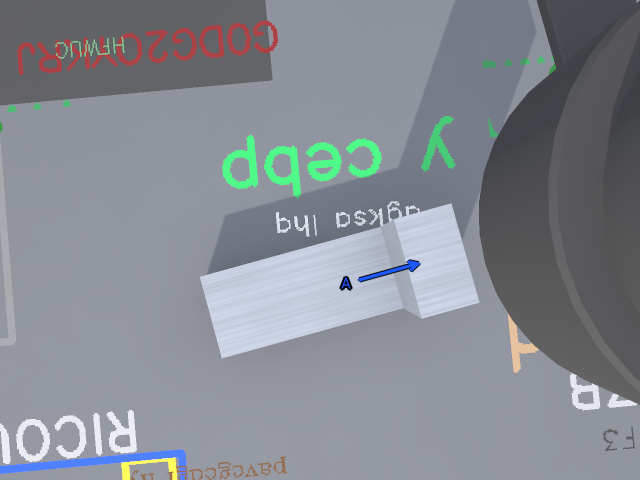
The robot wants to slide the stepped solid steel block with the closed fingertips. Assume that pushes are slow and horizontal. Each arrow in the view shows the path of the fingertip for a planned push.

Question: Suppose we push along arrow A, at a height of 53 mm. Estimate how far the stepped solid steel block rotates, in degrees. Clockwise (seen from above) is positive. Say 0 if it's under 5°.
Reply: 0
